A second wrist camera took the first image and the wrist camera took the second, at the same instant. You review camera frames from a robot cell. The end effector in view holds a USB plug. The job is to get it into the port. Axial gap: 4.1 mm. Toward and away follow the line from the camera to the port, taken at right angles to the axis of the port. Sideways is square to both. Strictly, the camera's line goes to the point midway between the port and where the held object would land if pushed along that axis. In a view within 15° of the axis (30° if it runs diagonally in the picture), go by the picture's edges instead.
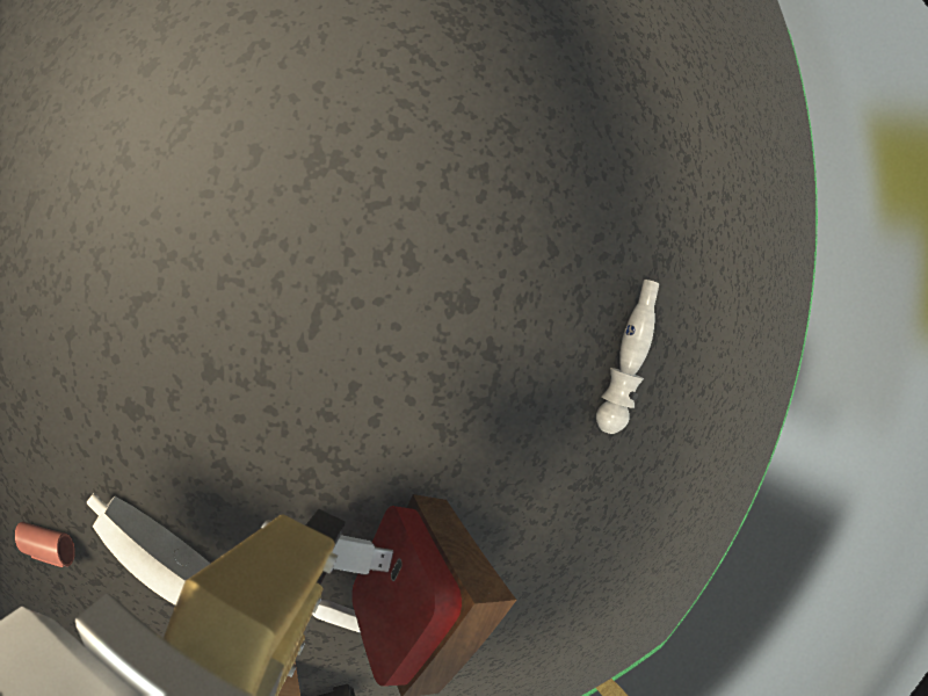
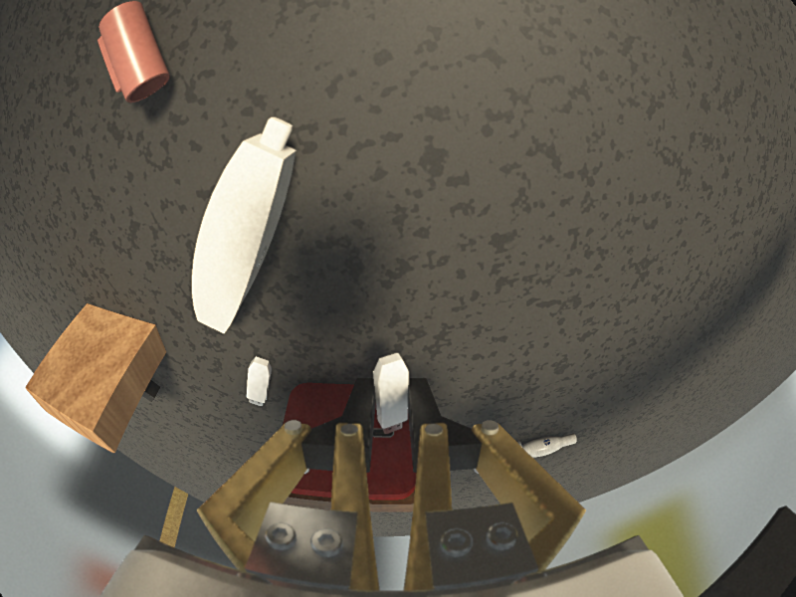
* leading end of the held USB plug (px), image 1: (390, 560)
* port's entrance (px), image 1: (396, 569)
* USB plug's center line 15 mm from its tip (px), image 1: (346, 553)
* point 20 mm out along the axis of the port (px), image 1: (340, 563)
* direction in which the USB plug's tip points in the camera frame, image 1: [0.87, 0.34, 0.35]
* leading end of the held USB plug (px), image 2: (393, 429)
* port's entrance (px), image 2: (382, 432)
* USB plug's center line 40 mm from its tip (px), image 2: (390, 361)
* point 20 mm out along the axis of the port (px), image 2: (380, 409)
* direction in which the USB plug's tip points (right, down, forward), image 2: [0.02, 0.85, 0.53]
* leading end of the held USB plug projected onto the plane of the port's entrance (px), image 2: (392, 433)
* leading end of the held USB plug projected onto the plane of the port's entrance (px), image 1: (401, 561)
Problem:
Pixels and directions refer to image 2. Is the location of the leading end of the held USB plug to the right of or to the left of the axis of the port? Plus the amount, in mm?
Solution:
right, 5 mm
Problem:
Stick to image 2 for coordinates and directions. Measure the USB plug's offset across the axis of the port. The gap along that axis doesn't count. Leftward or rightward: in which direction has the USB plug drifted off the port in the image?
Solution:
Rightward
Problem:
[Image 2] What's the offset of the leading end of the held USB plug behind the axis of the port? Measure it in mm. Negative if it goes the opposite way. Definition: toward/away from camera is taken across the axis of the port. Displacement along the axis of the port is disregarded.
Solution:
0
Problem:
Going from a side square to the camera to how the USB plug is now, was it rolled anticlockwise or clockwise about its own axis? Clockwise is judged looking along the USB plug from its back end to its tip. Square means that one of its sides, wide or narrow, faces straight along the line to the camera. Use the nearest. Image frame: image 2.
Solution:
anticlockwise
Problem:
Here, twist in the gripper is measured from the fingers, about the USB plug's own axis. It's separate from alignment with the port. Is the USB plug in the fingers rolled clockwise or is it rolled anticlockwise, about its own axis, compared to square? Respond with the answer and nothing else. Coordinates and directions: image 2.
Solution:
anticlockwise
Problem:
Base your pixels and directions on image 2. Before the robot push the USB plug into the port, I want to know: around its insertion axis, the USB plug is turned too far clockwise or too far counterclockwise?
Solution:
Too far counterclockwise
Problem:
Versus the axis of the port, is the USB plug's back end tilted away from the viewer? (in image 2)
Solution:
yes
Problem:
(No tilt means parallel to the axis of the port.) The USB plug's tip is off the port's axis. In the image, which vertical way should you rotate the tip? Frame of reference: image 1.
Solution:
Up
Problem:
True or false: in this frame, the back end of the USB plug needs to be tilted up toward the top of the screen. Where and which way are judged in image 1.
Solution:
False
